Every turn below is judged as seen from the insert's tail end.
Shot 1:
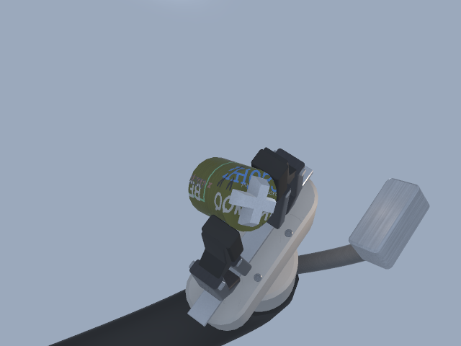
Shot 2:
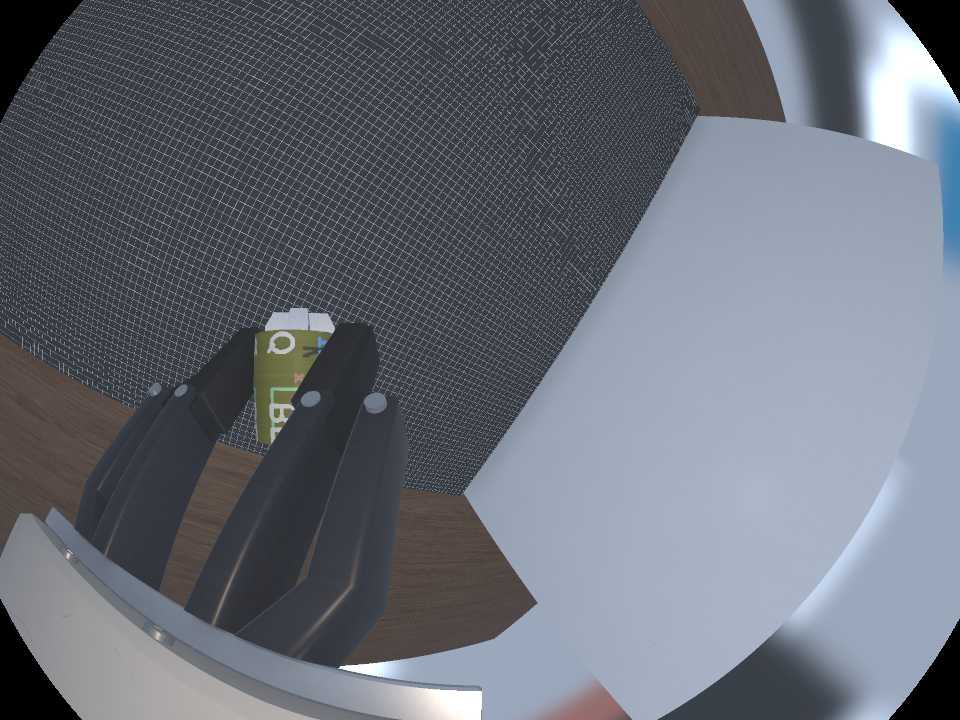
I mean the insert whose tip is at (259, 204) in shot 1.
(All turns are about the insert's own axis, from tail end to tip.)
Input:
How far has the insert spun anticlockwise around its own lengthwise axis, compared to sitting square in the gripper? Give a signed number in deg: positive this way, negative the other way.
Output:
-26
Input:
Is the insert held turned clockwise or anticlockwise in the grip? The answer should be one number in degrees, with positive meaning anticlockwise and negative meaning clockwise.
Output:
-26
